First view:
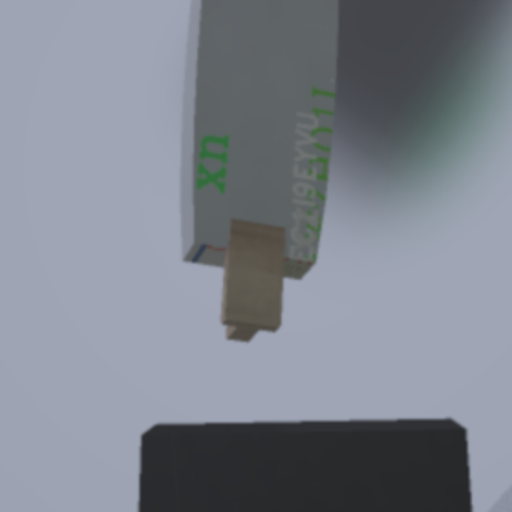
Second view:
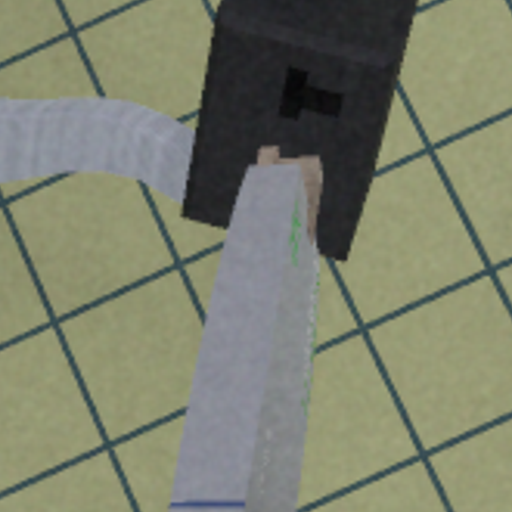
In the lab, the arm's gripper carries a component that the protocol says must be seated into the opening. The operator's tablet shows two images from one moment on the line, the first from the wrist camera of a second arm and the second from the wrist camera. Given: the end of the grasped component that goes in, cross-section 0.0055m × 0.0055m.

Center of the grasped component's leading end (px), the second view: x=293, y=167
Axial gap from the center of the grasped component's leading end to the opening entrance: 10 mm

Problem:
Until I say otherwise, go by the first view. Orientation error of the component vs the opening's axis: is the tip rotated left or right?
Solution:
Left

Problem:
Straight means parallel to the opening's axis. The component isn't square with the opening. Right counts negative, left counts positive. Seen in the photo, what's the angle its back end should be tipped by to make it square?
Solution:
3°

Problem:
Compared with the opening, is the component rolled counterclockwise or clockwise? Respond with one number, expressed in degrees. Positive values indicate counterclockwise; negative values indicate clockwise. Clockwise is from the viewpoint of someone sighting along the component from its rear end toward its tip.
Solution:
+19
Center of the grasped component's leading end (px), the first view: x=244, y=332
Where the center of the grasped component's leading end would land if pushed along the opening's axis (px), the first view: x=244, y=440
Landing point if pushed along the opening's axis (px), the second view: x=314, y=110
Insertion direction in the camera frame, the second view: [0.26, -0.62, 0.74]
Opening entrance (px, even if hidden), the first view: x=231, y=440
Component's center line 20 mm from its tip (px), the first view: x=255, y=148
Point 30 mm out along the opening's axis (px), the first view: x=232, y=137
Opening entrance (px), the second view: x=312, y=99
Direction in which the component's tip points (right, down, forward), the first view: [-0.03, 0.88, -0.48]
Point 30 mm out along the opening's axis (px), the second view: x=242, y=282
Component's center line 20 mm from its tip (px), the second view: x=269, y=309

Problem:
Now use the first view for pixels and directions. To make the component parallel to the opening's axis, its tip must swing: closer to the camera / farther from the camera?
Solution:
Farther

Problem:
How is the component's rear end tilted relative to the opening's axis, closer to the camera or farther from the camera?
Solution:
Farther
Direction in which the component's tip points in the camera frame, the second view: [0.15, -0.69, 0.71]

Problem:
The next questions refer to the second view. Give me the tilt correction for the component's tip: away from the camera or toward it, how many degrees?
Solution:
Away from the camera, 2°

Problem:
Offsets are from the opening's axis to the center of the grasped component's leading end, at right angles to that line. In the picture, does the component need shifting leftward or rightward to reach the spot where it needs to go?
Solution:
It needs shifting leftward.

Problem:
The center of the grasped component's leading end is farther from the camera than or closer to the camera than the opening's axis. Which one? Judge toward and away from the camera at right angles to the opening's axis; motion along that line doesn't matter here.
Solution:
Farther

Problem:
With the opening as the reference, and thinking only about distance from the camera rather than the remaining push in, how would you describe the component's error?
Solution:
Further from the camera than the target
